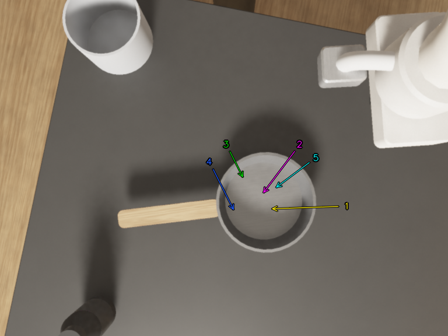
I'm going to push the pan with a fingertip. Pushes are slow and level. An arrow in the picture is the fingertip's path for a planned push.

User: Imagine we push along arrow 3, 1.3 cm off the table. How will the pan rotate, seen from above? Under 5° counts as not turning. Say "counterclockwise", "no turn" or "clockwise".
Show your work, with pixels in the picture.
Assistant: The push goes from [229, 151] to [242, 176].
In the picture, it goes mostly down.
The center of mass is at [256, 202].
The push's line passes through the center of mass.
Pushing down, through the center of mass, slides it with almost no turn.
Answer: no turn
